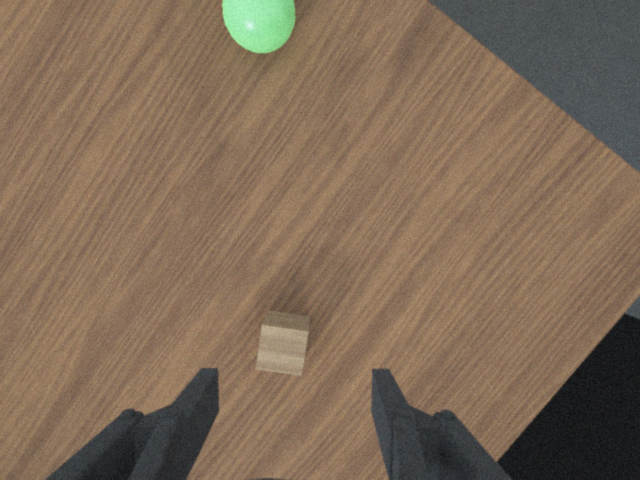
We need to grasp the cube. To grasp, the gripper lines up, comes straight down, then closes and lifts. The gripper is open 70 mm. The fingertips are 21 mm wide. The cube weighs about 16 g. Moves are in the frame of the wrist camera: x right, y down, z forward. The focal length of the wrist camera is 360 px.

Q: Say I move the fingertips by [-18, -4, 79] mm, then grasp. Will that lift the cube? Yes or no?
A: Yes

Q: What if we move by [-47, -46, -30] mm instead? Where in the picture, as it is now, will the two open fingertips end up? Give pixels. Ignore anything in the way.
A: [69, 301] and [257, 302]

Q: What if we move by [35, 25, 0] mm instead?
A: [296, 445] and [448, 445]

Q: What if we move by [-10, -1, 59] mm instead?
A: [229, 349] and [342, 350]

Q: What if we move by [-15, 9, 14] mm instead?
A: [195, 396] and [336, 396]
